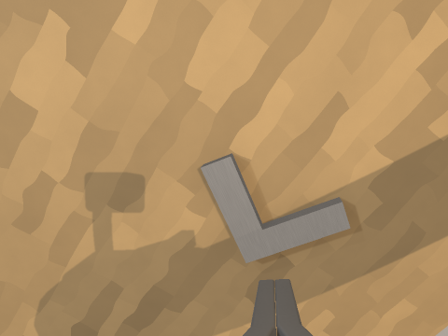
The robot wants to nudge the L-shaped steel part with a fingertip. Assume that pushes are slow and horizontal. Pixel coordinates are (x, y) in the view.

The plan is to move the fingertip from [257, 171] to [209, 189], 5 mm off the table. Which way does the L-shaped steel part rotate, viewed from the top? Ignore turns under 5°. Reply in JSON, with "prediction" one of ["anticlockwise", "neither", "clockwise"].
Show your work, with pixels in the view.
In the view, it goes mostly left.
The center of mass is at [268, 217].
The push's line passes above the center of mass.
Pushing left, above the center of mass, turns it counterclockwise.
Answer: {"prediction": "anticlockwise"}
